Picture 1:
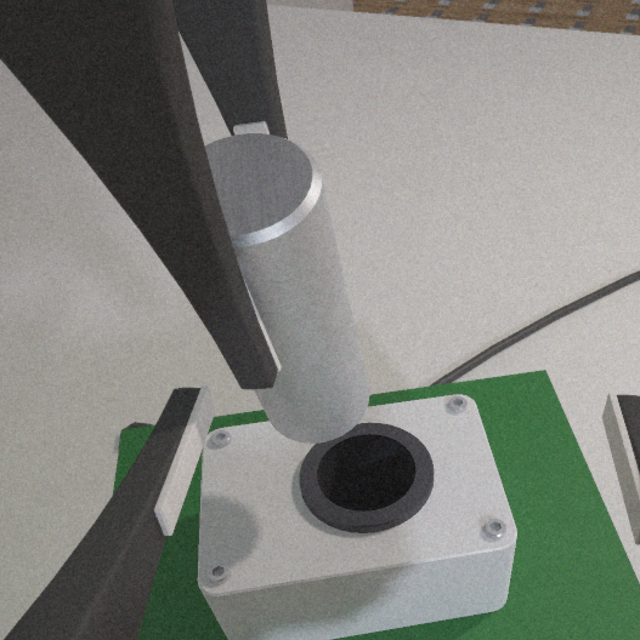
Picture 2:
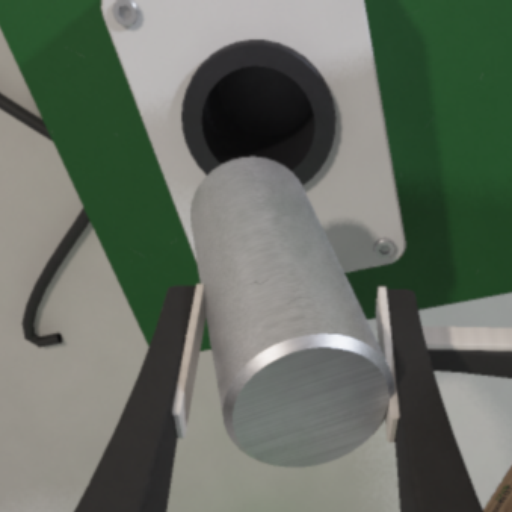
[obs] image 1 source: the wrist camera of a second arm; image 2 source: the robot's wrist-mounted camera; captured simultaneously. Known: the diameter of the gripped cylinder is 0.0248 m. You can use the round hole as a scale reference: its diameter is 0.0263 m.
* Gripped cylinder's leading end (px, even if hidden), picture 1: (318, 400)
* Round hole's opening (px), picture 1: (366, 470)
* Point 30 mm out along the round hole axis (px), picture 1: (355, 389)
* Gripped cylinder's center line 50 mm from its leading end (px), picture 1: (262, 243)
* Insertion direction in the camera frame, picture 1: [0.03, 0.64, 0.77]
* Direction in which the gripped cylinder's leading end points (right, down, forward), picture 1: [0.06, 0.45, 0.89]
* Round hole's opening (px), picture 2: (258, 126)
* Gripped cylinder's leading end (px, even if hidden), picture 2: (249, 212)
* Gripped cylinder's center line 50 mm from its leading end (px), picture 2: (294, 356)
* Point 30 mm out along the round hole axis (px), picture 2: (247, 177)
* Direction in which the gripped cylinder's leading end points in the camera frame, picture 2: [-0.19, -0.61, 0.77]
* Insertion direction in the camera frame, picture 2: [0.03, -0.61, 0.79]
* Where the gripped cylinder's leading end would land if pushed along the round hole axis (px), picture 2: (258, 165)
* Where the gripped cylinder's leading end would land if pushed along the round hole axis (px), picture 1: (331, 468)
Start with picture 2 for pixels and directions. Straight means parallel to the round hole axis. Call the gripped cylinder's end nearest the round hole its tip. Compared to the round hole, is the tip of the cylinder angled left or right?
Left.
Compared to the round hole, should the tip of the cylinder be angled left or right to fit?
Right.
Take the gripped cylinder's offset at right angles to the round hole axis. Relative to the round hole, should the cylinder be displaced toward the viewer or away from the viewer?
Toward the viewer
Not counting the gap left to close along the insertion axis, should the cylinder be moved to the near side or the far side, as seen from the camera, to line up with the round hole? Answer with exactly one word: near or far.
near
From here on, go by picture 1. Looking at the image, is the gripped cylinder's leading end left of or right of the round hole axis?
Left
